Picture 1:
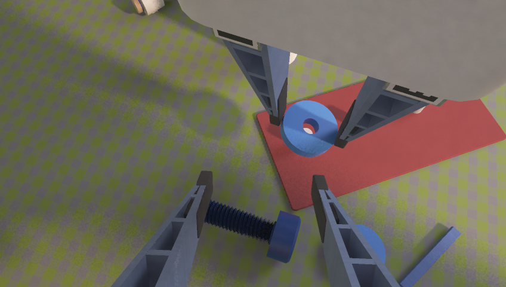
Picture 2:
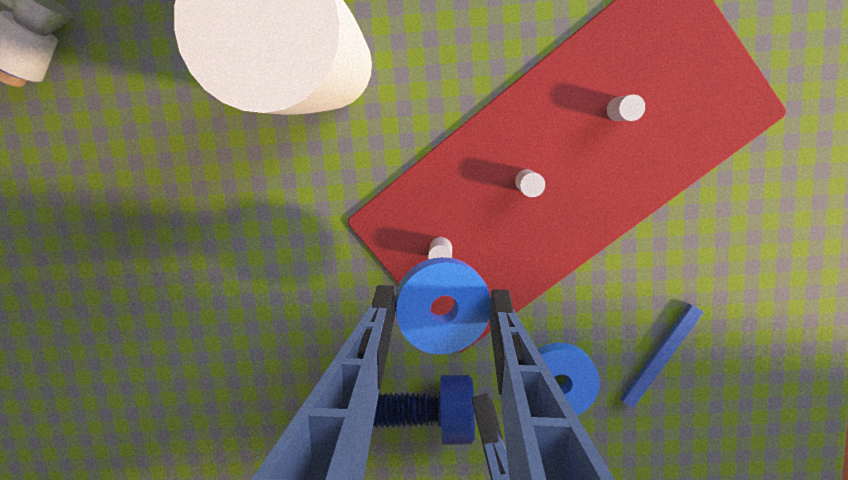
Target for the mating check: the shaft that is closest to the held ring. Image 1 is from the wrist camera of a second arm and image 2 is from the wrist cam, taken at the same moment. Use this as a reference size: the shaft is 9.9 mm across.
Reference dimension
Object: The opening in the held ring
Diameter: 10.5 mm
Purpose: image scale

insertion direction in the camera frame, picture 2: [0.04, -0.21, 0.98]
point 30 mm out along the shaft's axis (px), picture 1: (311, 113)
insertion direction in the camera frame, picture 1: [0.01, 0.41, 0.91]
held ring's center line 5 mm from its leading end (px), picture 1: (309, 128)
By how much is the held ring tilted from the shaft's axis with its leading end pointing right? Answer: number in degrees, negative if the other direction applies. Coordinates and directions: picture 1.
-11.0
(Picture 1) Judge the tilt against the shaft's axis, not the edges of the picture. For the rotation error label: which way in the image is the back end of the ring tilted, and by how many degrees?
Right, 11.0°
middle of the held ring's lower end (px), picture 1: (306, 131)
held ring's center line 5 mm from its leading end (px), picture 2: (443, 306)
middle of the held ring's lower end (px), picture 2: (440, 302)
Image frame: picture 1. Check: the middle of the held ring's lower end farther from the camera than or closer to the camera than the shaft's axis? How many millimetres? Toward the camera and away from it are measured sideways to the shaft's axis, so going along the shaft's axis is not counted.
closer, 11.1 mm
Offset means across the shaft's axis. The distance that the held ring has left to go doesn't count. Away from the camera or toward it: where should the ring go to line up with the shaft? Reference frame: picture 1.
Away from it
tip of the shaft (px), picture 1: (305, 134)
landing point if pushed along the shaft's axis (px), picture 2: (441, 282)
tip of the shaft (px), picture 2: (440, 256)
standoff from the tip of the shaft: 26.0 mm
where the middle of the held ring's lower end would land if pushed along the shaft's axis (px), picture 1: (301, 147)
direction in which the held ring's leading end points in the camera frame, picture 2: [-0.15, -0.22, 0.96]
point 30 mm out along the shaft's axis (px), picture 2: (439, 276)
